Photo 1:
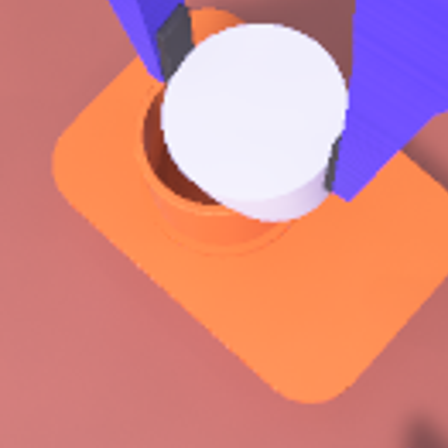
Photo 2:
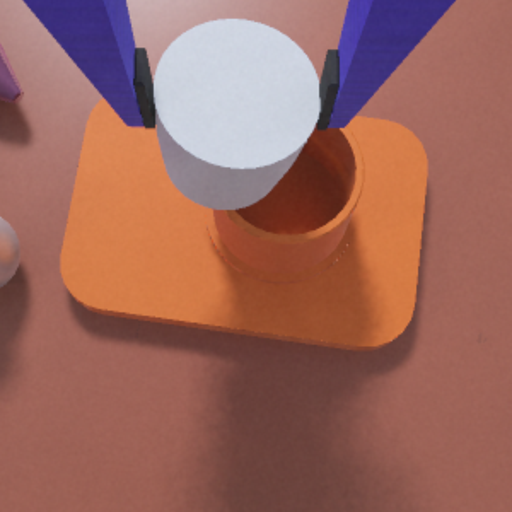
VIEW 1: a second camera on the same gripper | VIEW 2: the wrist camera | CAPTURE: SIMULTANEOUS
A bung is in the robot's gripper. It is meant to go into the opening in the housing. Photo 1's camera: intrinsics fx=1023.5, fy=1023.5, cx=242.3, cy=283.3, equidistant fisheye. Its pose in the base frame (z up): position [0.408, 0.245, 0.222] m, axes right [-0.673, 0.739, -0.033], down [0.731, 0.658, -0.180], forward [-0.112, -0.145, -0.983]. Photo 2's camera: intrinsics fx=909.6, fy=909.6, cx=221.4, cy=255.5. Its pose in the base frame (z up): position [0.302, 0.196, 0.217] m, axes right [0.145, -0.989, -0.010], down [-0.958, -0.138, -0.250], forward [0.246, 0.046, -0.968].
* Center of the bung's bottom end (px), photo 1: (276, 156)
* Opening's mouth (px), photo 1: (217, 132)
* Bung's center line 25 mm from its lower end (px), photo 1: (254, 110)
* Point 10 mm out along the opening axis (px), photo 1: (214, 115)
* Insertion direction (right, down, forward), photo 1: [0.03, 0.18, 0.98]
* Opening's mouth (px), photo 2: (287, 169)
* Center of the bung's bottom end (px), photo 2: (223, 154)
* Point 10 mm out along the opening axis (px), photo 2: (290, 152)
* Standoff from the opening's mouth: 9 mm
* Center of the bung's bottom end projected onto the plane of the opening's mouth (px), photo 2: (223, 169)
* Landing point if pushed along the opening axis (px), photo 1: (276, 170)
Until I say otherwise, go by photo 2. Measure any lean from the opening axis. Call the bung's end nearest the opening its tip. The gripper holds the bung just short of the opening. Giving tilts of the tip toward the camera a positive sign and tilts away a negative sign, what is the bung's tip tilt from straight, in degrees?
+5.2°
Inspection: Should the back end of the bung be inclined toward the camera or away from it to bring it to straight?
The back end should be inclined 5.2° toward the camera.
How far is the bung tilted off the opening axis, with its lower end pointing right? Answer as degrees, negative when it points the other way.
-5.9
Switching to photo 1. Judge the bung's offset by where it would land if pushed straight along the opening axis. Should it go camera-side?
No.
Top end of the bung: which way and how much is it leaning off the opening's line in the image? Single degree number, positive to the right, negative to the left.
-7.9°
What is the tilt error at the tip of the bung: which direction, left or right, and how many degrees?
Right, 7.9°
